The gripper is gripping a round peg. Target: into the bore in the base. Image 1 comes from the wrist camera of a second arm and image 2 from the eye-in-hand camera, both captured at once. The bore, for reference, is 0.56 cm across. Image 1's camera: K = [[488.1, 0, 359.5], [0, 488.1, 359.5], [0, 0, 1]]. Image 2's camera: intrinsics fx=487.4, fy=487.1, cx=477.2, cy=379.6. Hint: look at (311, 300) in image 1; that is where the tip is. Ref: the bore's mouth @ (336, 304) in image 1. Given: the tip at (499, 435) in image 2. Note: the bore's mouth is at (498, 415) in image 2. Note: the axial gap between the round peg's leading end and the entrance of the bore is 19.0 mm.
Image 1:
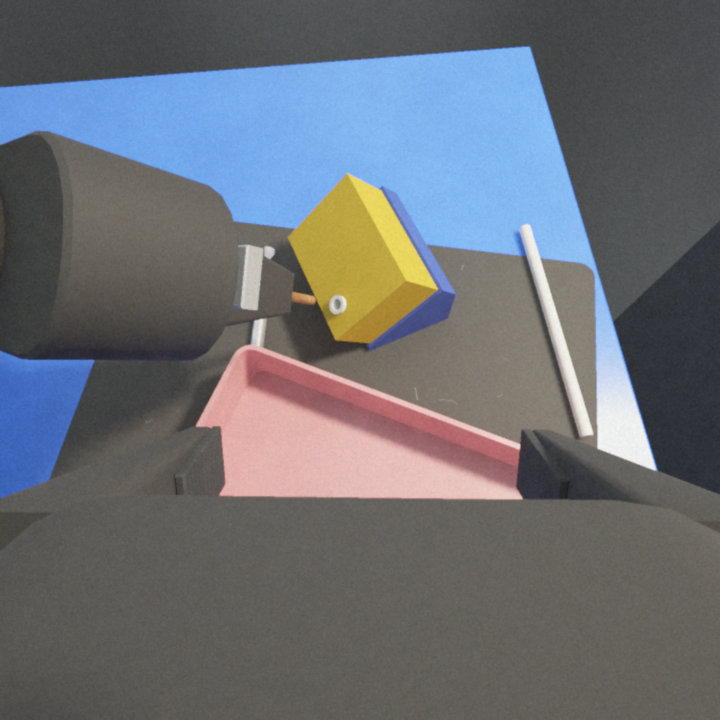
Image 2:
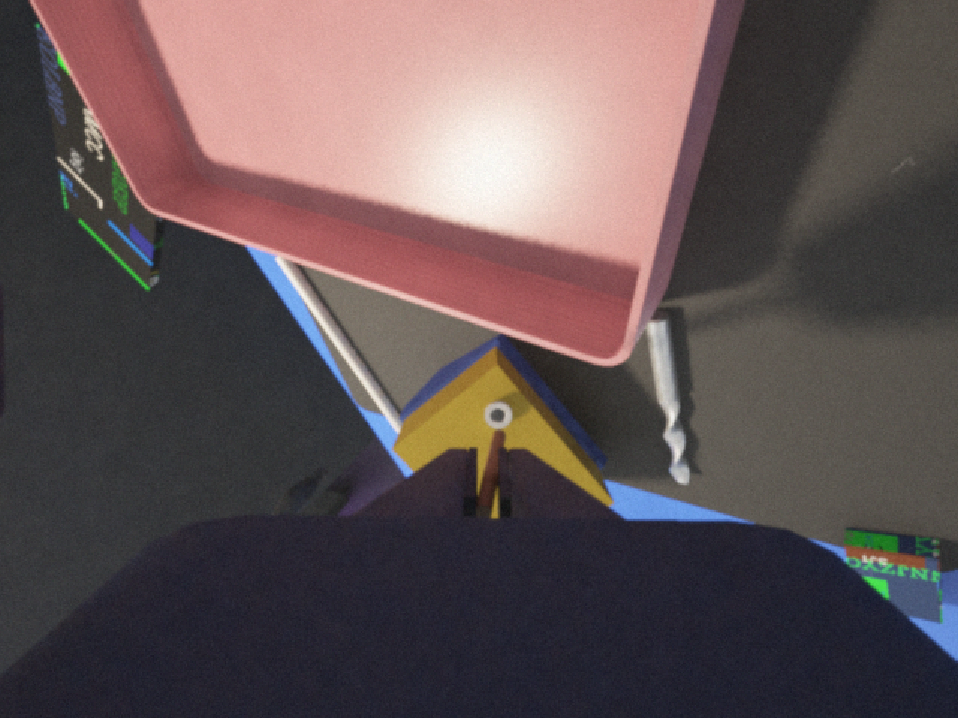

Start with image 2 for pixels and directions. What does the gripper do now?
Swing the round peg's tail end 6 degrees right, pivoting on its tip. Then push it straight in.
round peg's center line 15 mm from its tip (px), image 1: (292, 296)
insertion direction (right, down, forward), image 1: [0.61, 0.03, 0.79]
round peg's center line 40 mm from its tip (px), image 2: (486, 498)
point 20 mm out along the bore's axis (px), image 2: (499, 437)
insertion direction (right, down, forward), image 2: [0.02, -0.28, 0.96]
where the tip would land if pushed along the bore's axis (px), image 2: (498, 415)
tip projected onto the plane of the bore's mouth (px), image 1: (336, 304)
